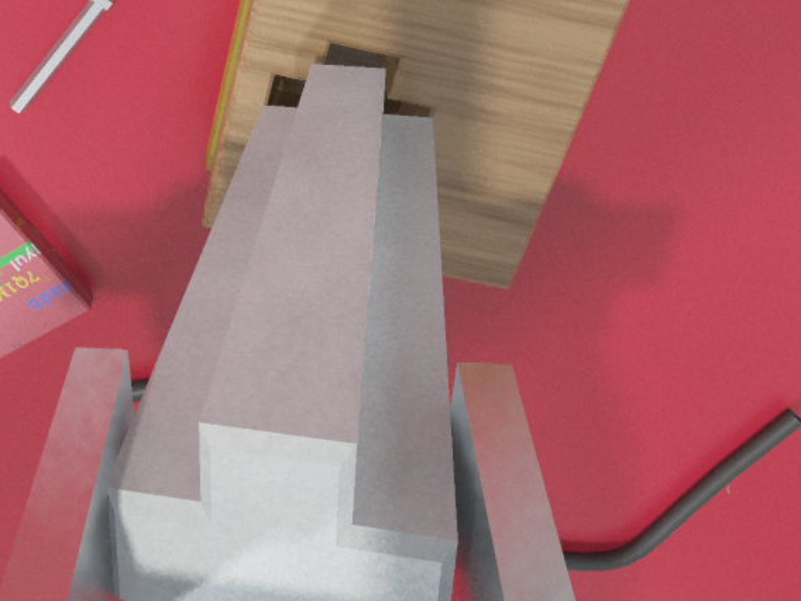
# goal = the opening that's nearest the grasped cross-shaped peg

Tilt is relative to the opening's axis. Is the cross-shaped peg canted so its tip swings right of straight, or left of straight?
Right

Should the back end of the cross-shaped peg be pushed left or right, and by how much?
Right, 7°

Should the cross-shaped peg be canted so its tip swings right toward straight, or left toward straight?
Left

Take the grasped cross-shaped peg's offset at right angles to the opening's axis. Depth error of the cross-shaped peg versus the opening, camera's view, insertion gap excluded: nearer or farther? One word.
nearer

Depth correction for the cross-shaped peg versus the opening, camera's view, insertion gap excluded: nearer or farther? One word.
farther

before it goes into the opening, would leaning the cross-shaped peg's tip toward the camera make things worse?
no

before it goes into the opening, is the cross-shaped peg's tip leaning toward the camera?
no

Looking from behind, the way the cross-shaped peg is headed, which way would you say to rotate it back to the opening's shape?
Clockwise.

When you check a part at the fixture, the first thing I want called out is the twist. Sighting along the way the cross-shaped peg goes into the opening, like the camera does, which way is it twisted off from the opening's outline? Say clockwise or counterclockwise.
counterclockwise
